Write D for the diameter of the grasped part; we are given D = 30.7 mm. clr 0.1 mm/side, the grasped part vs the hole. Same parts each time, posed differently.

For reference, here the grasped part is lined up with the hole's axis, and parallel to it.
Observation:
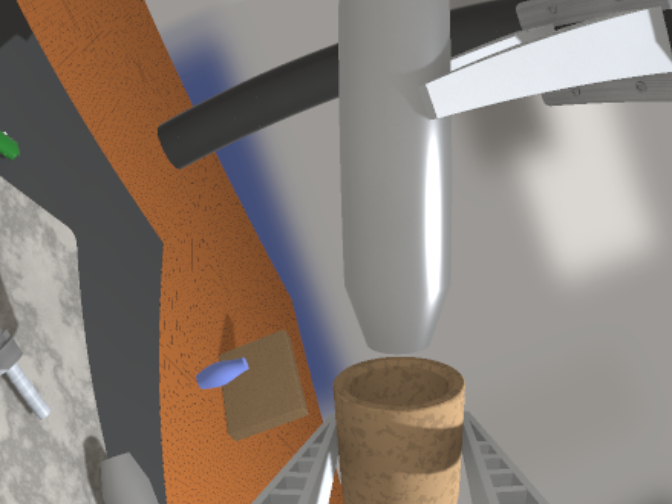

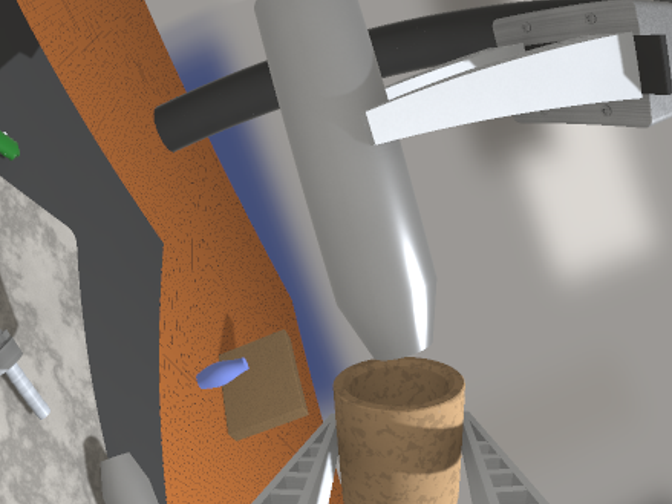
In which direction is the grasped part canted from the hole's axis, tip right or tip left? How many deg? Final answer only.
14 degrees right

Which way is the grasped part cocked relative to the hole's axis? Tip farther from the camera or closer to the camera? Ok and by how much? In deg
4 degrees closer
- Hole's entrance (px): [399, 380]
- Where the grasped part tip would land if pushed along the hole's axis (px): [403, 377]
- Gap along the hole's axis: 9.8 mm

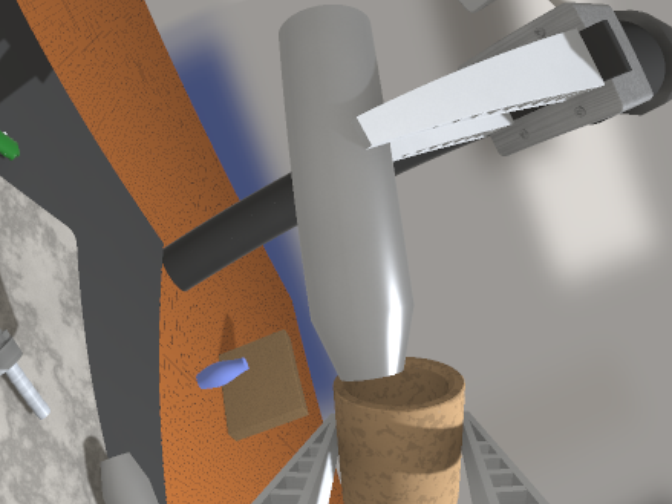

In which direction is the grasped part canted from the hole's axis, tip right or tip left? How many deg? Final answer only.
7 degrees right

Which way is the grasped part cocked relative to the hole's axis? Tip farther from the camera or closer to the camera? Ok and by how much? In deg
15 degrees closer
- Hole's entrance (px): [399, 380]
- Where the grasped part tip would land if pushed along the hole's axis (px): [372, 386]
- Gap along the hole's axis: 3.9 mm

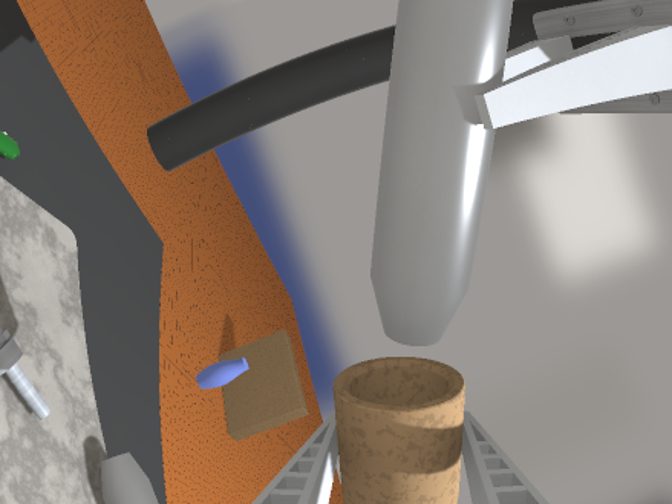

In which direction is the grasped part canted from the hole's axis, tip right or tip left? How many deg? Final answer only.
7 degrees left

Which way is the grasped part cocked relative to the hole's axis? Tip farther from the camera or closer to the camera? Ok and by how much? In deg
9 degrees farther
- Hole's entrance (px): [399, 380]
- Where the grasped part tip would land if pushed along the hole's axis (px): [412, 364]
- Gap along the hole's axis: 11.5 mm

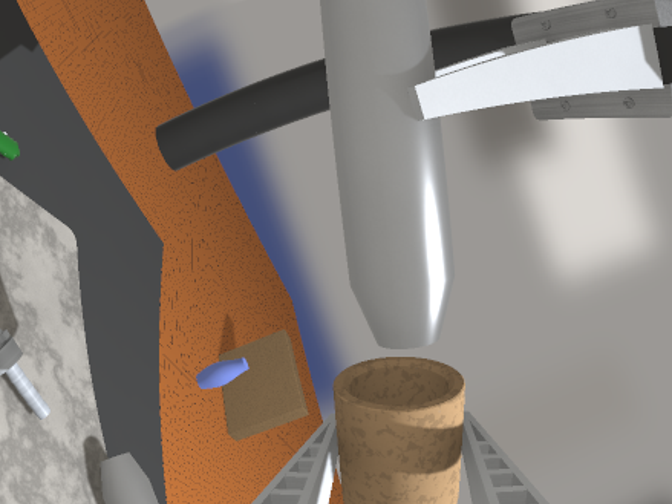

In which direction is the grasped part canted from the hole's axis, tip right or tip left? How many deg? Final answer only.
5 degrees right

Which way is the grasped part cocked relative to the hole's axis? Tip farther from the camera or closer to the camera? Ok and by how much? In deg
3 degrees closer
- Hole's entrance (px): [399, 380]
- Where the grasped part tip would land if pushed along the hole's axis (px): [408, 378]
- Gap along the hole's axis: 13.0 mm

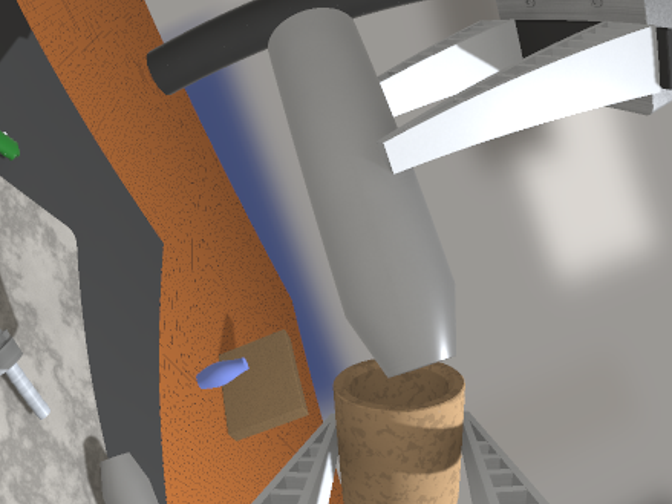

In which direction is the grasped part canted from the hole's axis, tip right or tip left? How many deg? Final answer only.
18 degrees right

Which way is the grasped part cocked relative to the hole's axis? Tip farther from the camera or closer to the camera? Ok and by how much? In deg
24 degrees closer
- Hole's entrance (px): [399, 380]
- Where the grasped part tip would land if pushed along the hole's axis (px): [421, 406]
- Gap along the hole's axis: 11.7 mm

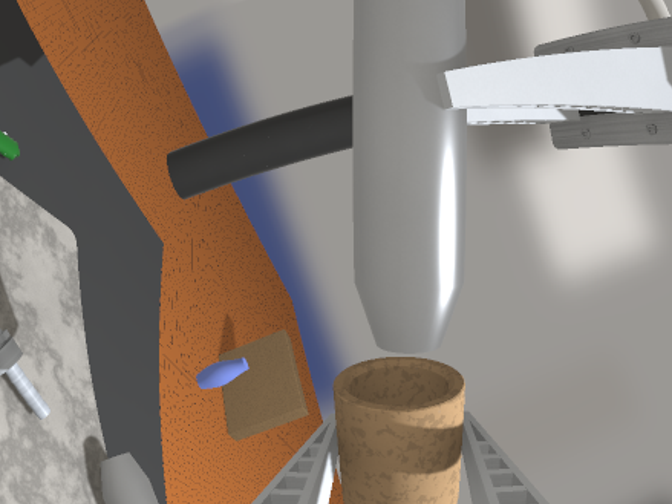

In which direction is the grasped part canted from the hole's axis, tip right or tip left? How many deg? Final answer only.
1 degree left

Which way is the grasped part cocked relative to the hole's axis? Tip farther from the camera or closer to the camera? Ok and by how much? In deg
2 degrees closer
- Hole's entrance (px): [399, 380]
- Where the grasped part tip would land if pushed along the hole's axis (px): [409, 386]
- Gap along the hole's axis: 13.7 mm

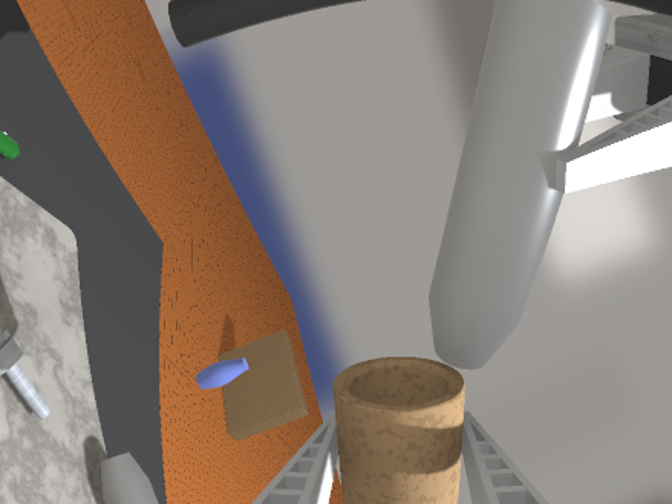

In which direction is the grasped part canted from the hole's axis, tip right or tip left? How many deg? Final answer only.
12 degrees left

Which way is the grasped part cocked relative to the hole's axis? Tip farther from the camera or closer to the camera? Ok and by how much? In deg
13 degrees farther
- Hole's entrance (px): [399, 380]
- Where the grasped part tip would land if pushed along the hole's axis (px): [460, 360]
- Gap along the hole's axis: 3.0 mm
